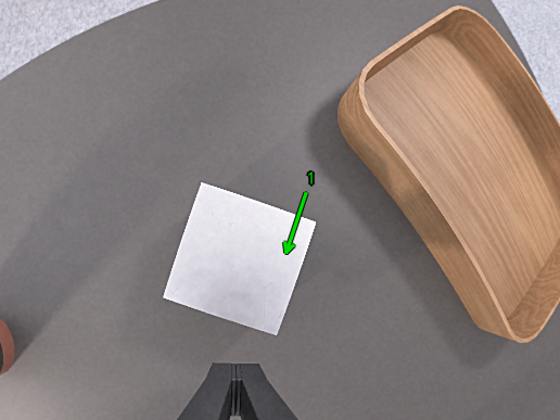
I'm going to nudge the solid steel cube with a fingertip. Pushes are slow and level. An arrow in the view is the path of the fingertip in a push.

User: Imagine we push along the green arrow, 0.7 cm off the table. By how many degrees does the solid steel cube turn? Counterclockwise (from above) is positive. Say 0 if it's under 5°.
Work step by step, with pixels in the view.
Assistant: The push goes from (305, 193) to (286, 252).
In the view, it goes mostly down.
The center of mass is at (238, 257).
The push's line passes right of the center of mass.
Pushing down, right of the center of mass, turns it clockwise.
Answer: -26
